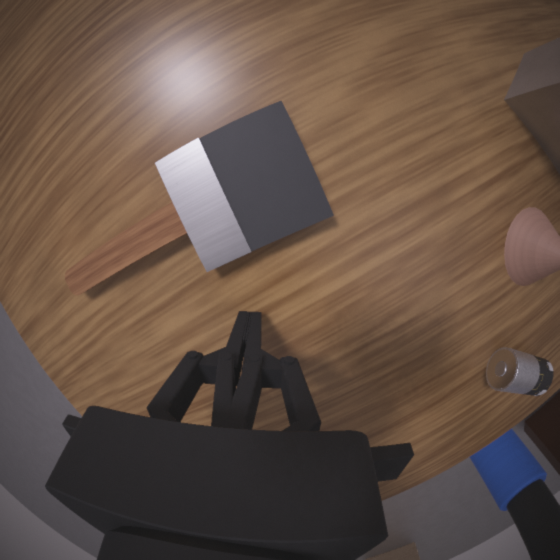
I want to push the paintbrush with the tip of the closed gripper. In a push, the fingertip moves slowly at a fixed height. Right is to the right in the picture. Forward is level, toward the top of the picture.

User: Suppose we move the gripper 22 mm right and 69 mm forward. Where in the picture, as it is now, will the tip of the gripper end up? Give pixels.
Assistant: (291, 194)

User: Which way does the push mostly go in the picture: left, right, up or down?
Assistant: up

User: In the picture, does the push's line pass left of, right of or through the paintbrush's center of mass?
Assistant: Right of it

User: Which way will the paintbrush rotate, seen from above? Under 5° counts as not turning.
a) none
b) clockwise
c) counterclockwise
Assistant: c
